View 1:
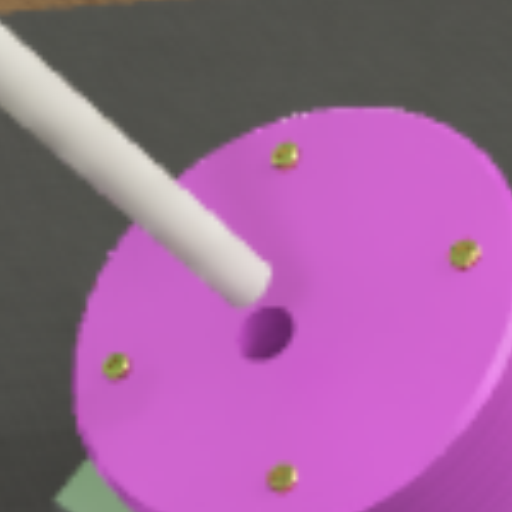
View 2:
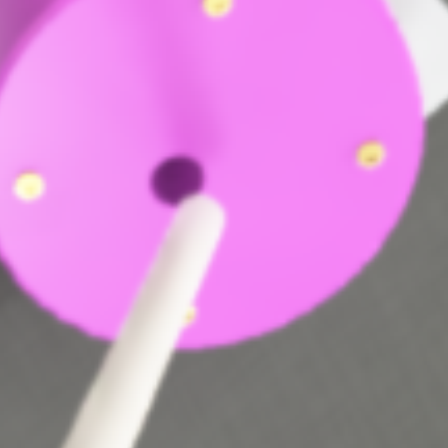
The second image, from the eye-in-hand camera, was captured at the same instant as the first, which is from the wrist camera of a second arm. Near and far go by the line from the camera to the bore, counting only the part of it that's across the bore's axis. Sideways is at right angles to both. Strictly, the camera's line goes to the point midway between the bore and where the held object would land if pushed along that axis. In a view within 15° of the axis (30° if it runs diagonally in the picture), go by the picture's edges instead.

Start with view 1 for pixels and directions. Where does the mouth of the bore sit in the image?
(265, 333)
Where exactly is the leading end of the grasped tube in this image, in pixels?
(249, 285)
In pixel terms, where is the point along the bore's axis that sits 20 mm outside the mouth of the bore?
(206, 248)
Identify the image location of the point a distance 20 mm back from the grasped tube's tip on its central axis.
(146, 194)
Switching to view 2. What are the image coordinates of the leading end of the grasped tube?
(200, 218)
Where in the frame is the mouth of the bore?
(177, 181)
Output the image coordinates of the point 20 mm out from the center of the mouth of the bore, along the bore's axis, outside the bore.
(192, 254)
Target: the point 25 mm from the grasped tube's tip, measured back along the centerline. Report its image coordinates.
(166, 292)
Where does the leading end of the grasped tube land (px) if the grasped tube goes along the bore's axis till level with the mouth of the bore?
(191, 181)
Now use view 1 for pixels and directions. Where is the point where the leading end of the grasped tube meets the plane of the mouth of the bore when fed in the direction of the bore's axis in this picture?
(280, 329)
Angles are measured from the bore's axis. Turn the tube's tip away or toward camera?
away
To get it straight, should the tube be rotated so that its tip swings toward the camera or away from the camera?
Away from the camera
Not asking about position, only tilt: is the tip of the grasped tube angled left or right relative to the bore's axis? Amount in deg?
12 degrees right
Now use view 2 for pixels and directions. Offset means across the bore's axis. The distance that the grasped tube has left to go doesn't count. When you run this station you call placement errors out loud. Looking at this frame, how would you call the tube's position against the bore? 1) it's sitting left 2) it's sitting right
2
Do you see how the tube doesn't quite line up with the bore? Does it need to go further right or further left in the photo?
It needs to go further left.
